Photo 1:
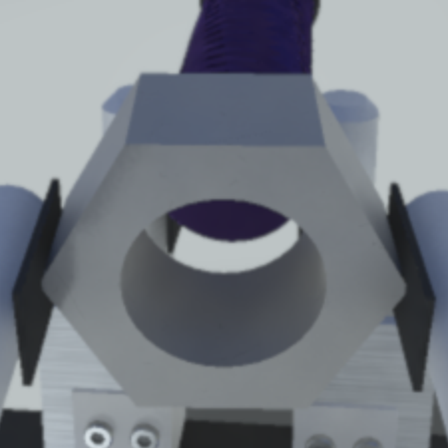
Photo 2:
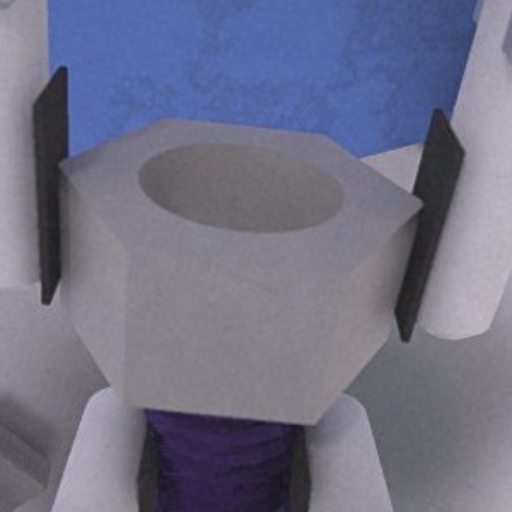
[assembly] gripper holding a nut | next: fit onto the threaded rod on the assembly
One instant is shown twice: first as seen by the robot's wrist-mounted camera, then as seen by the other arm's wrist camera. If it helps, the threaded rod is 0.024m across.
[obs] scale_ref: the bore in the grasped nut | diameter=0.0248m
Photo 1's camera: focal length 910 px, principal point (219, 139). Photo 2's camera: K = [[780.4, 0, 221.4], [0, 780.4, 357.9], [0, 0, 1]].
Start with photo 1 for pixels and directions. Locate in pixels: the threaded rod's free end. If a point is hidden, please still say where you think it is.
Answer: (228, 179)

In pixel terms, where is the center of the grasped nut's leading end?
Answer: (224, 199)

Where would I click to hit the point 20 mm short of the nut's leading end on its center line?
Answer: (223, 285)

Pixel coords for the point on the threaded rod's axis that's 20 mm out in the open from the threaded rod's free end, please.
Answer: (214, 259)

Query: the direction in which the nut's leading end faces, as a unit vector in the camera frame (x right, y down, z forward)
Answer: [0.01, -0.46, 0.89]

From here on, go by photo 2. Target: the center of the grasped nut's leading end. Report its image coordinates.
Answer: (224, 323)

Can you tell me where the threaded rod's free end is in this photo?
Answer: (224, 357)

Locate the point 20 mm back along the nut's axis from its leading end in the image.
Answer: (241, 186)

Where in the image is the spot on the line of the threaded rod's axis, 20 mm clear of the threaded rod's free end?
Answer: (227, 229)

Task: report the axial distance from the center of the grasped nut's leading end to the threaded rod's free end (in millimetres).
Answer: 6 mm

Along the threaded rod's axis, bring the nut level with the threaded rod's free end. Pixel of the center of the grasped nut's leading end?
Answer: (224, 357)

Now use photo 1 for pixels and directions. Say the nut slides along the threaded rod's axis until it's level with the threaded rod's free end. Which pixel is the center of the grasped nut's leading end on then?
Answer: (228, 179)

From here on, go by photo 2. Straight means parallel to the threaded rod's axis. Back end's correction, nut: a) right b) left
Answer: b

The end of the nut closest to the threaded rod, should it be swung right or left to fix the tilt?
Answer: It should be swung right.

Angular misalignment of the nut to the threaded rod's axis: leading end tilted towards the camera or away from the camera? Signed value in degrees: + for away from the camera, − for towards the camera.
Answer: -0.7

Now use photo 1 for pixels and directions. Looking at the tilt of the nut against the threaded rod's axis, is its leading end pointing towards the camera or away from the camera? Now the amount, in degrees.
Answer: Away, 1.5°
